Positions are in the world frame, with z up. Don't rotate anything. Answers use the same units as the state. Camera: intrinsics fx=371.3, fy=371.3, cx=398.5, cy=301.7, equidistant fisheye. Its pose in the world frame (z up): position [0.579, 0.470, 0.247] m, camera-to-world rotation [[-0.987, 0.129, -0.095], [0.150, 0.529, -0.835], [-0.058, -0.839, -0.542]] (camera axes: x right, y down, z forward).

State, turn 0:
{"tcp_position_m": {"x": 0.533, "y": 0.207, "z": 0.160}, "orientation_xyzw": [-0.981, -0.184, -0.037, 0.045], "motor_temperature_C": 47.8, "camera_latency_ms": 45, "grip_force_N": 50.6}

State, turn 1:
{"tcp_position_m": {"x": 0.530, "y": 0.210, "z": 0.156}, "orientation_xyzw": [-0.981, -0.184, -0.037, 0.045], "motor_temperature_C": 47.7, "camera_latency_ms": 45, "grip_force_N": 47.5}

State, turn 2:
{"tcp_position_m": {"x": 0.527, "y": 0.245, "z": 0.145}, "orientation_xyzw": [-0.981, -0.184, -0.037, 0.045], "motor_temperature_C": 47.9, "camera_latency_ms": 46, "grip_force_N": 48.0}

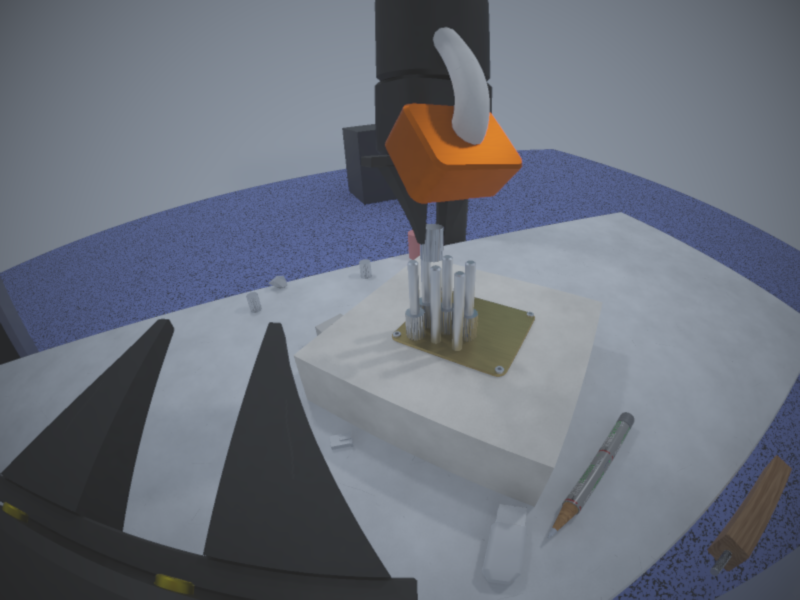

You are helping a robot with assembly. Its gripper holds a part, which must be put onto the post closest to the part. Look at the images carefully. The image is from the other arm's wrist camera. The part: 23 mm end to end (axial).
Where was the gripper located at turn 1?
{"x": 0.530, "y": 0.210, "z": 0.156}

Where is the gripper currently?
{"x": 0.527, "y": 0.245, "z": 0.145}
